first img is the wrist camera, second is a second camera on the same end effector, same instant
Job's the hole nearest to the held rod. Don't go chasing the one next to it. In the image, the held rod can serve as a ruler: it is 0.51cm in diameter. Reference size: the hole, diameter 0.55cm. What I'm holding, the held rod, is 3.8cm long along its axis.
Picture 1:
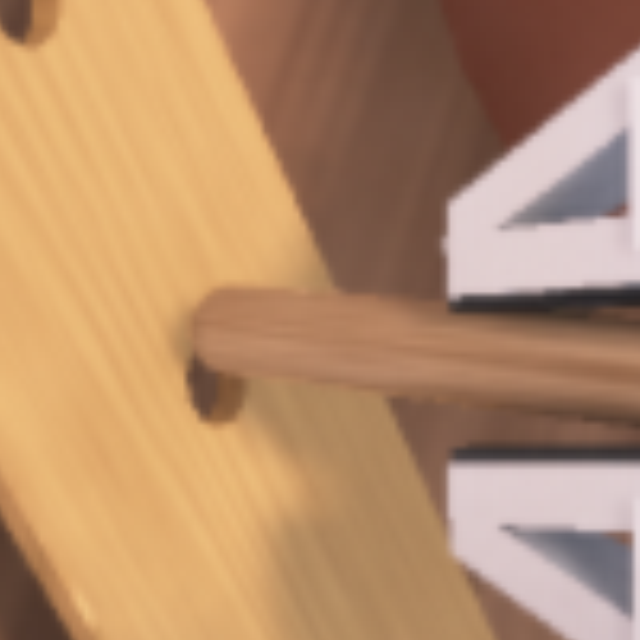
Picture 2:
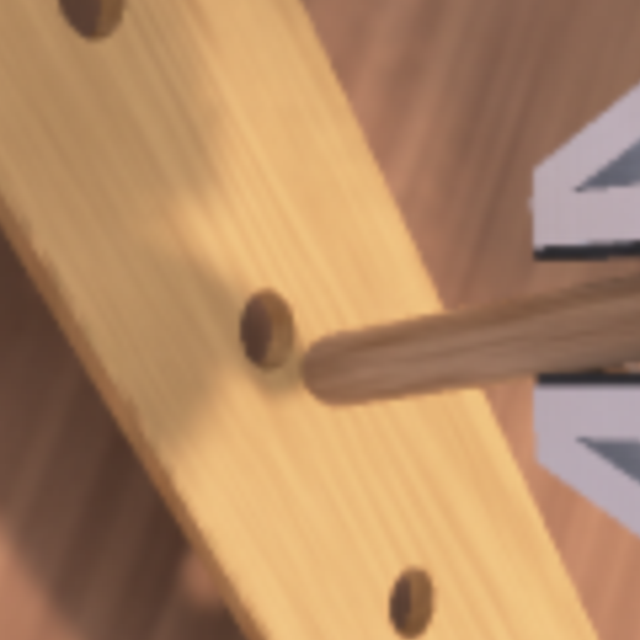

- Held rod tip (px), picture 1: [200, 325]
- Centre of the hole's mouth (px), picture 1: [217, 380]
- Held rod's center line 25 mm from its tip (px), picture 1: [593, 368]
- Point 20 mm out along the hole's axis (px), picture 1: [514, 370]
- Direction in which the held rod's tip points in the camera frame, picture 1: [-0.70, -0.15, 0.70]
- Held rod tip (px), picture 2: [311, 375]
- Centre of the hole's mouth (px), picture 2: [268, 330]
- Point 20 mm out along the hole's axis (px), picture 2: [517, 323]
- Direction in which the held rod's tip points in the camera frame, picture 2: [-0.67, 0.10, 0.73]
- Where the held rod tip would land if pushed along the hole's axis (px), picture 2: [297, 374]
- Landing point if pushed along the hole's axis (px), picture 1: [184, 326]
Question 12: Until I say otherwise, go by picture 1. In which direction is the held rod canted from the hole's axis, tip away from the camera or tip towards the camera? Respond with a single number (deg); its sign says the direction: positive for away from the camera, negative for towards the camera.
-0.5
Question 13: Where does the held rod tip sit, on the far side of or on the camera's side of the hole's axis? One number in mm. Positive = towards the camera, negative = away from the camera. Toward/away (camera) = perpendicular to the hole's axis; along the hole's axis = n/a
+2.8
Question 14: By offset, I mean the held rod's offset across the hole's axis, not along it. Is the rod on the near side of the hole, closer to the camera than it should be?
Yes
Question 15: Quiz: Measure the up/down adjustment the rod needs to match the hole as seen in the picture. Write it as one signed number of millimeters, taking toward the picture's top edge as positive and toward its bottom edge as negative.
-3.2 mm
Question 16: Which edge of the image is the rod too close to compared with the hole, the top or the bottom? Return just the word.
top
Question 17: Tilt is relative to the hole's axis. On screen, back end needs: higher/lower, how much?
Higher, 7.3°
